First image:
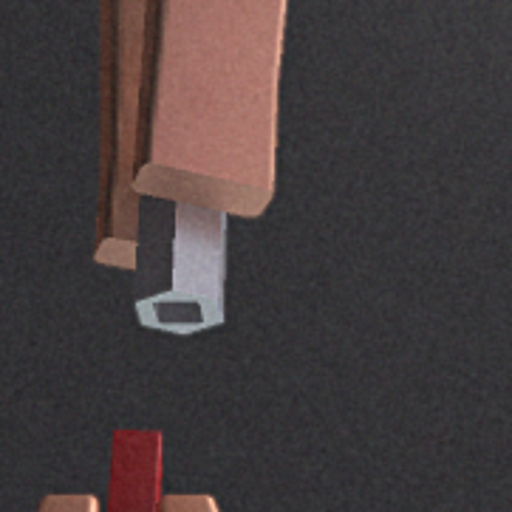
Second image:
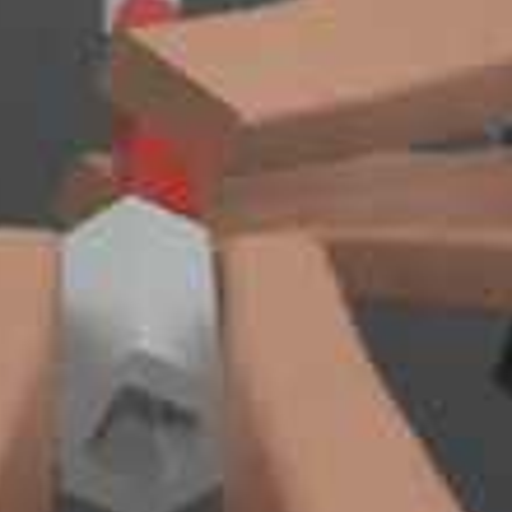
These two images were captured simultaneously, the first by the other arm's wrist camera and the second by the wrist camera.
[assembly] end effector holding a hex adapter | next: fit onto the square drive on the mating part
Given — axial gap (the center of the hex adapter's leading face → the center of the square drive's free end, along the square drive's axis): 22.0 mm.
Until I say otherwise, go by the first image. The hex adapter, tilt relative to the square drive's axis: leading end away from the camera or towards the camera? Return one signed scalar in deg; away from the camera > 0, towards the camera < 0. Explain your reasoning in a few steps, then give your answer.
Leading end at (178, 312)
10 mm back along its center line: (181, 253)
If it were straight, that would be at (181, 253)
The difference has a component of 0.0 px towards the camera
At about 3.44 px/mm, that's 0.0 / 3.44 = 0.0 mm
Its rear end leans asin(0.0 / 10) = 0° that way
So: 0
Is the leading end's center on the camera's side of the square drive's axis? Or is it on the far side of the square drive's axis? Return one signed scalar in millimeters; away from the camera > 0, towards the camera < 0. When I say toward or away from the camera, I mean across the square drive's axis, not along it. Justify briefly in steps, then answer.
The first image: leading end at (178, 312), square drive at (137, 440)
The second image: leading end at (136, 270), square drive at (156, 232)
Let g be the gap along the axis, d the offset away from the first image's camera, and s the offset to the right in the first image
s ≈ 4.8 mm
In the first image it looks 18.8 mm out along the axis: 0.92 g - 0.39 d + 0.01 s = 18.8
In the second image it looks -2.0 mm across the axis (right is positive): -0.93 d + 0.37 s = -2.0
Solving: g = 22.1 mm, d = 4.1 mm
So: 4.1
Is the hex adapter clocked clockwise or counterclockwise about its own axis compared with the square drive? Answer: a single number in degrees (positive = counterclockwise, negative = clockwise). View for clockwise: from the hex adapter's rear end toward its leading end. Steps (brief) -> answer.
Across its leading end, its midline runs from (136, 313) to (220, 311)
Matched to the square drive, that would run from (136, 311) to (220, 313)
So it's rolled about 5° clockwise
So: -5
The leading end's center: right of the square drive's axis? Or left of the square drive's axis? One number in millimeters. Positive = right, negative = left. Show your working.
Leading end at (178, 312), square drive at (137, 440)
Gap along the axis ≈ 22.0 mm
Pushed straight on, it lands at (172, 453)
Its miss has a component of 34.9 px right
Scale that way ≈ 7.32 px/mm
Offset = 34.9 / 7.32 = 4.8 mm
So: 4.8
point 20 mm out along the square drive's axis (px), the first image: (145, 310)
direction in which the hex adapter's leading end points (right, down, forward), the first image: [-0.06, 0.88, -0.48]
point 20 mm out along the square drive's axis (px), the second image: (162, 322)
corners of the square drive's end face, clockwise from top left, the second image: (138, 191), (200, 214), (175, 272), (113, 250)
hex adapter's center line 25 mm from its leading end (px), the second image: (141, 408)
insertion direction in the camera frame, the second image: [-0.04, -0.25, 0.97]
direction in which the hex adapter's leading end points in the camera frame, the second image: [-0.04, -0.25, 0.97]
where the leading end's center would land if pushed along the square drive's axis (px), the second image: (132, 175)
